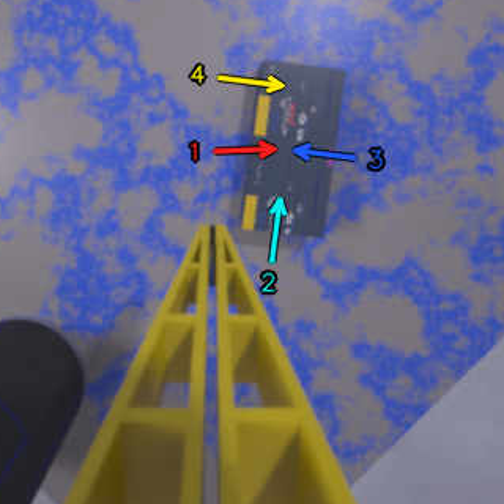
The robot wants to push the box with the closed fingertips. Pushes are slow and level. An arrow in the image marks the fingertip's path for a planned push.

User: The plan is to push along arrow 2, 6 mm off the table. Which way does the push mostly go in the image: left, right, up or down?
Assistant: up

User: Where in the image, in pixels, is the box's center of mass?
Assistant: [289, 149]

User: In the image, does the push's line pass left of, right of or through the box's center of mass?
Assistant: Through it

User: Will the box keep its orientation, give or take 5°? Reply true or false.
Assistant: true
